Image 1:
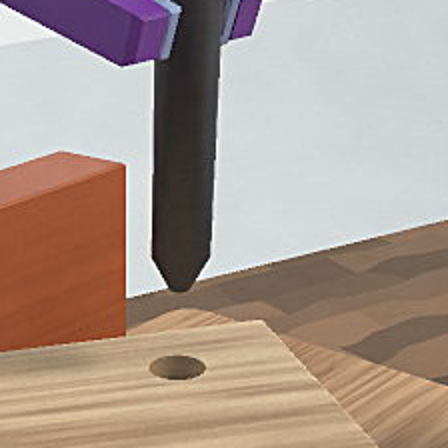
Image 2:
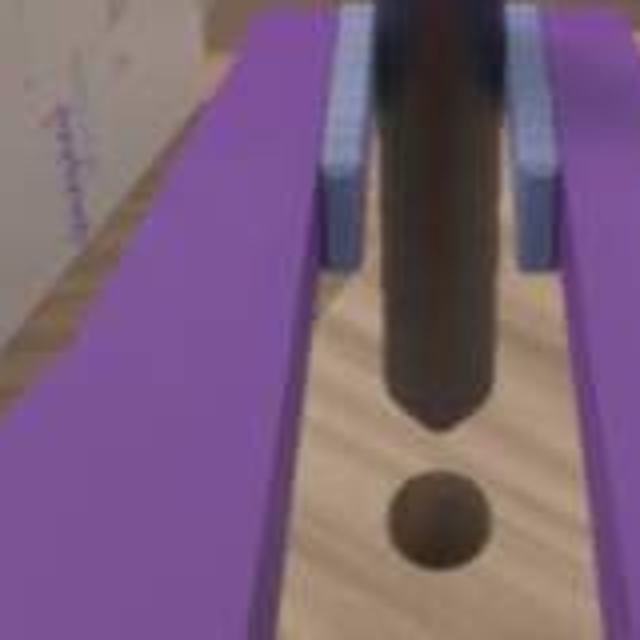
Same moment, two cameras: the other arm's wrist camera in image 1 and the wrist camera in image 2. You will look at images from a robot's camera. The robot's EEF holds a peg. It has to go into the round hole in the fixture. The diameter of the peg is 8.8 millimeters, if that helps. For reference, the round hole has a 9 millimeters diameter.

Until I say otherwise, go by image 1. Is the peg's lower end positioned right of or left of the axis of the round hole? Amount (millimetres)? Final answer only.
0.0 mm
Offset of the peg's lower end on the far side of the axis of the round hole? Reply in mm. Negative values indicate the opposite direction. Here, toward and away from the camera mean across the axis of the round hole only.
0.0
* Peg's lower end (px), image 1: (179,288)
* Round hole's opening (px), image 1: (177,367)
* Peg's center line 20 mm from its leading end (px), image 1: (184,155)
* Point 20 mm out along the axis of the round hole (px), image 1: (180,246)
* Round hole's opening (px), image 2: (439,519)
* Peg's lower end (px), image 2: (439,416)
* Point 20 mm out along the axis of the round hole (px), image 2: (439,361)
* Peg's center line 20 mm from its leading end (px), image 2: (439,241)
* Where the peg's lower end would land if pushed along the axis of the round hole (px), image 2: (439,518)
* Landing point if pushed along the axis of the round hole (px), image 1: (177,367)
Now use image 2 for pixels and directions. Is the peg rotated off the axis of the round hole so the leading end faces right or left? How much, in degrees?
0°
